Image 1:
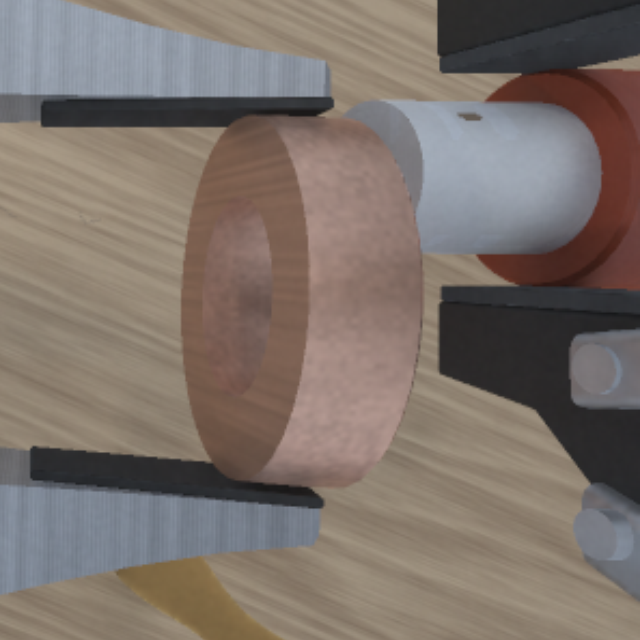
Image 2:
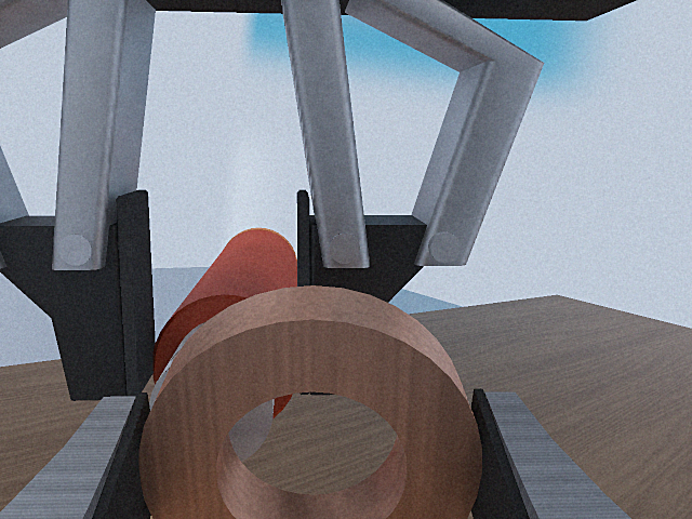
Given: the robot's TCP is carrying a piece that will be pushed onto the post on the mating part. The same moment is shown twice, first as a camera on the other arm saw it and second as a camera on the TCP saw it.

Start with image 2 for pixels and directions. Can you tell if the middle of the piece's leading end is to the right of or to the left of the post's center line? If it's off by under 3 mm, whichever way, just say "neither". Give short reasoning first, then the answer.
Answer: Leading end at (313, 425), post at (211, 411)
Gap along the axis ≈ 4.3 mm
Pushed straight on, it lands at (312, 413)
Its miss has a component of 100.5 px to the right
Scale that way ≈ 7.08 px/mm
Offset = 100.5 / 7.08 = 14.2 mm
So: right

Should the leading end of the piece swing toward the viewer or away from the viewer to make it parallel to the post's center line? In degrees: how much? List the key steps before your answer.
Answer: If it were straight, the piece would be seen about 24° from end-on
It's seen about 35° from end-on
Its back end leans 35 - 24 = 11° away from the viewer, so its leading end points toward the viewer
So: away, 11°
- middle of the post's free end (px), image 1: (367, 176)
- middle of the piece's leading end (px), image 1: (327, 301)
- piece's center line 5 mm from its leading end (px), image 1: (280, 298)
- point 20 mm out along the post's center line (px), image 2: (188, 482)
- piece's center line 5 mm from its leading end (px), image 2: (312, 448)
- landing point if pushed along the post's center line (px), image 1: (363, 301)

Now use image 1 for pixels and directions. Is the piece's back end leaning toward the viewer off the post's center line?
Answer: no
